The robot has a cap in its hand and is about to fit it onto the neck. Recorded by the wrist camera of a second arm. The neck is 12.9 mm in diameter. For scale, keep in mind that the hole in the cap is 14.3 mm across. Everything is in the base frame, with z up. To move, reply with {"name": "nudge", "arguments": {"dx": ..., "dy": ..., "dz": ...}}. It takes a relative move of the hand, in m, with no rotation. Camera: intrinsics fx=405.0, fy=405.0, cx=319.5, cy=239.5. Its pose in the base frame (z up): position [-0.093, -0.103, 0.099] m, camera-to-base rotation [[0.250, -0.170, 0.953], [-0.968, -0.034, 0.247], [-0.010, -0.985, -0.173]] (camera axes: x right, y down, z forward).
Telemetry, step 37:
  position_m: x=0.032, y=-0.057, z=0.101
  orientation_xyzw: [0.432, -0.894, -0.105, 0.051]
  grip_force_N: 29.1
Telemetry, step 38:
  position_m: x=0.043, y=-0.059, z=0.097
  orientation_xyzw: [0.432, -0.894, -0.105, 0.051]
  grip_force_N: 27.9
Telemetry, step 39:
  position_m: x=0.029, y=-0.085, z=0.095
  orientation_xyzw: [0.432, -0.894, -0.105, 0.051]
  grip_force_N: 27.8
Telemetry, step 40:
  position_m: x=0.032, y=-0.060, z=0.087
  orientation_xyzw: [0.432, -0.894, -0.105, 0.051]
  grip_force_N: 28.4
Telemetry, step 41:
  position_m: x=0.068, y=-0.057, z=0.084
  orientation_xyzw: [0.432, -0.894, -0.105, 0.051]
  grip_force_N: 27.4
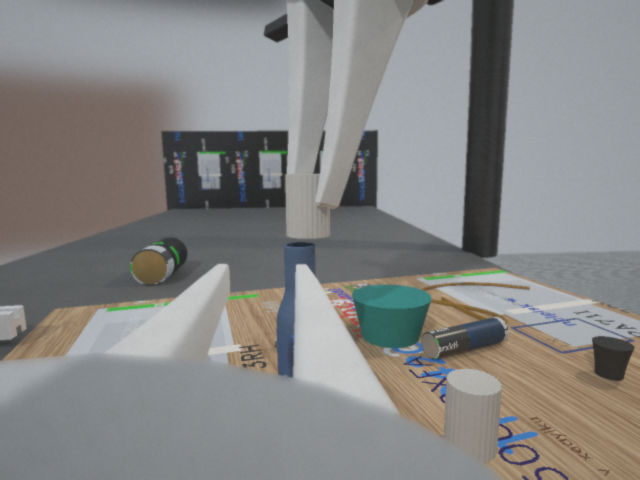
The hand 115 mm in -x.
{"name": "nudge", "arguments": {"dx": -0.115, "dy": 0.000, "dz": 0.000}}

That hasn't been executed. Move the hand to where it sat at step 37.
{"name": "nudge", "arguments": {"dx": -0.036, "dy": 0.000, "dz": 0.017}}
